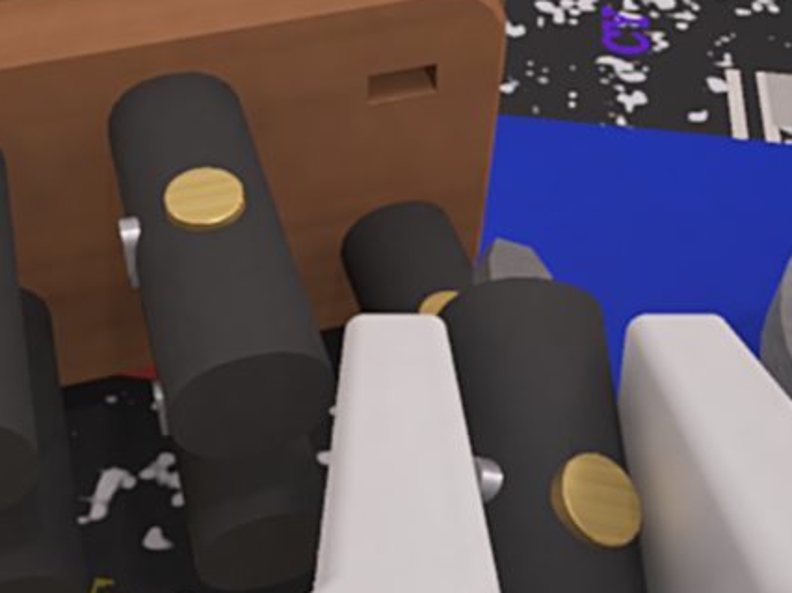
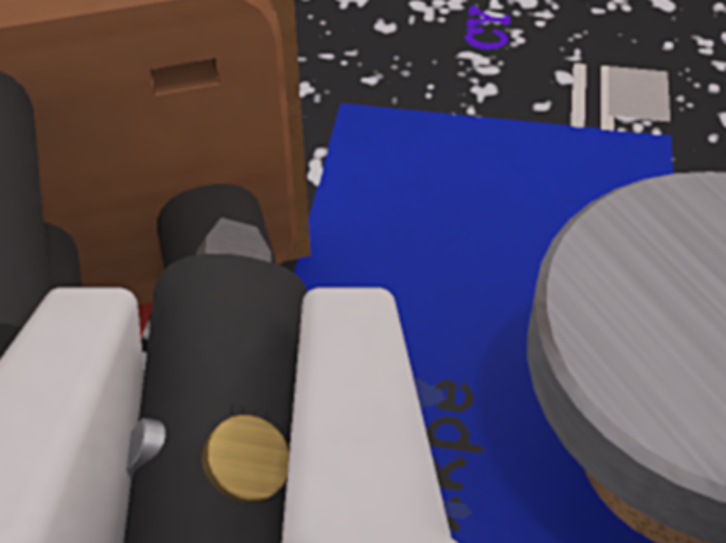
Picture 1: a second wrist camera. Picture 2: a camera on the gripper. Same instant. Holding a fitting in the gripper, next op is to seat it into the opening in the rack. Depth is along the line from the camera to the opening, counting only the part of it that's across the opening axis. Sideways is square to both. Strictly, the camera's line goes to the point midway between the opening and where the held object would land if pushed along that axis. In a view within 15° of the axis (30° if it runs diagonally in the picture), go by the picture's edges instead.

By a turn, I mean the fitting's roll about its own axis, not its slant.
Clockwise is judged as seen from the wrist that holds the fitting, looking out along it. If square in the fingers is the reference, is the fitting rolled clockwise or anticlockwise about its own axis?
clockwise
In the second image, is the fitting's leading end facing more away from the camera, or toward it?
away
